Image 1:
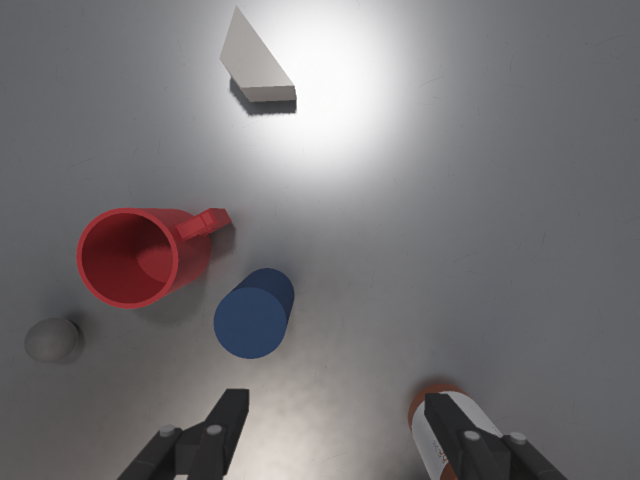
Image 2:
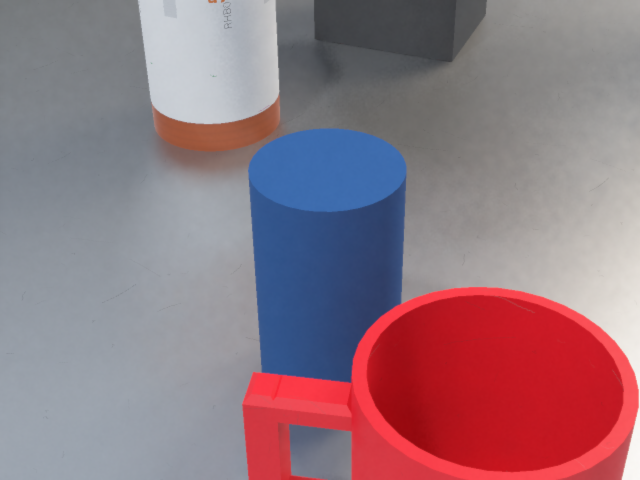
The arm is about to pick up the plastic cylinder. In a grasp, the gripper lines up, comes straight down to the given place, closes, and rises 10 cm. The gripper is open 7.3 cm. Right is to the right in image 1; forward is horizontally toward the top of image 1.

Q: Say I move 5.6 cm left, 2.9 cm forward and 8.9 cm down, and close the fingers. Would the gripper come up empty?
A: Yes
